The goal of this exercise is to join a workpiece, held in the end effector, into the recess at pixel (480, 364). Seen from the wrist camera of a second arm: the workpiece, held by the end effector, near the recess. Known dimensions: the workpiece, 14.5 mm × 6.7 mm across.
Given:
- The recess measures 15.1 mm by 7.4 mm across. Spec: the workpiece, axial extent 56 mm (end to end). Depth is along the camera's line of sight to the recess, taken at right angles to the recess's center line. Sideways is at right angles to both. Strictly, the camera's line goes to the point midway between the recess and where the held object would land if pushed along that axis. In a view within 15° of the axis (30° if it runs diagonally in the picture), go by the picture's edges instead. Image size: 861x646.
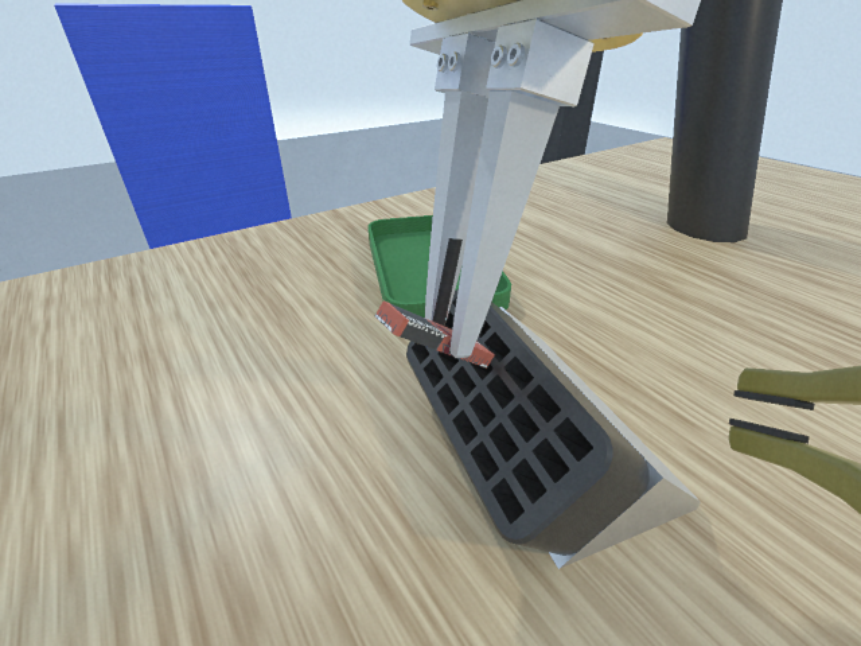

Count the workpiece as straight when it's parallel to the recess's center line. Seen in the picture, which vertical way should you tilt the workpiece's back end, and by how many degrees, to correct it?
Up, 7°
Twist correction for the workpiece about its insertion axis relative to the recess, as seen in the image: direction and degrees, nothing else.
clockwise 10°
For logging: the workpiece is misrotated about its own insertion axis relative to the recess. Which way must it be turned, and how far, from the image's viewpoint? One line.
clockwise 10 degrees
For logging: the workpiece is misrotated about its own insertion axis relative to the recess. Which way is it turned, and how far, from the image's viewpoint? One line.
counterclockwise 10 degrees
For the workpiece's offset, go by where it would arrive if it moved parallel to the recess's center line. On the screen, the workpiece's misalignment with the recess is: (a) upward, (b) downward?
(a) upward
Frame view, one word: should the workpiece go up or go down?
down
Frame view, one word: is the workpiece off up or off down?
up
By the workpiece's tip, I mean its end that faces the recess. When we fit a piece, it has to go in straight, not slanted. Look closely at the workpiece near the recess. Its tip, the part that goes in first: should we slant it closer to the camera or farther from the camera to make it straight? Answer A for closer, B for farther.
A
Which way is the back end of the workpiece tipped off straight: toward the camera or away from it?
The back end is tipped toward the camera.
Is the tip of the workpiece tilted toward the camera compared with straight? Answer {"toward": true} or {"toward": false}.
{"toward": false}
